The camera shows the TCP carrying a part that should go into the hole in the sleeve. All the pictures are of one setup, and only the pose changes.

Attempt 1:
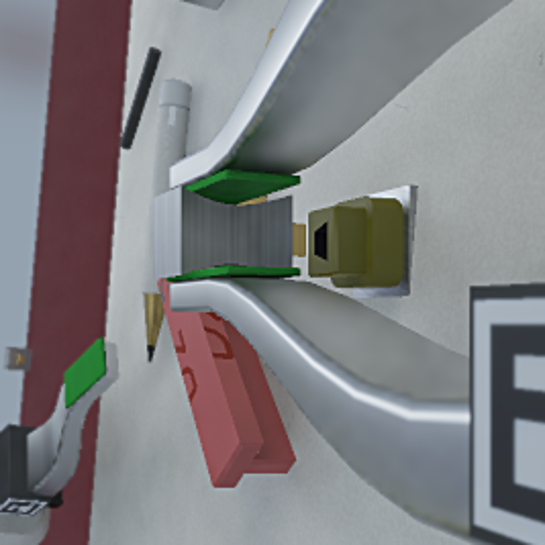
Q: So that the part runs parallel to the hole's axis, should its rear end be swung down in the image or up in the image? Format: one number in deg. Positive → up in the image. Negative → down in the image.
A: 0
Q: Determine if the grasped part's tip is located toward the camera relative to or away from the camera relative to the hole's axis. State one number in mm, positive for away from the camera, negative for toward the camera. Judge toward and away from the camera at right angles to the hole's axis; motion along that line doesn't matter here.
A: 0
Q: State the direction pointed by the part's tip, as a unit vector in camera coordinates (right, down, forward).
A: [0.92, 0.00, 0.40]

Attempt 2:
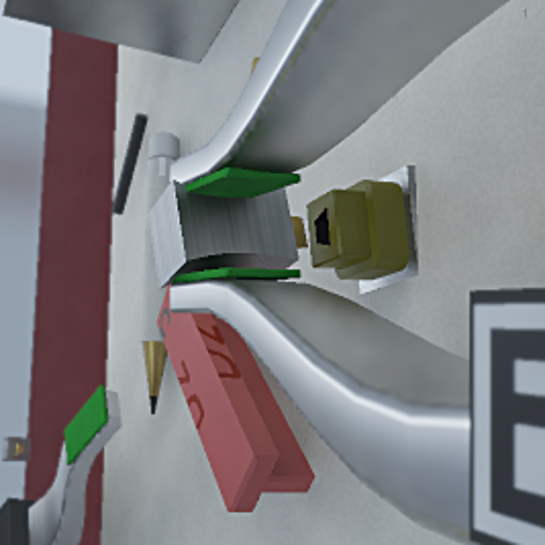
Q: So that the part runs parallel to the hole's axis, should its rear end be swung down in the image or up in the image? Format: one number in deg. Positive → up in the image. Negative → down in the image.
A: 3
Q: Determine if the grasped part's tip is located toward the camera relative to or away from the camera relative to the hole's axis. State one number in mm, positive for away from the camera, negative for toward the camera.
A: 3
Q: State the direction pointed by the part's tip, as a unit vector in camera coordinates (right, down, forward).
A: [0.92, -0.04, 0.39]
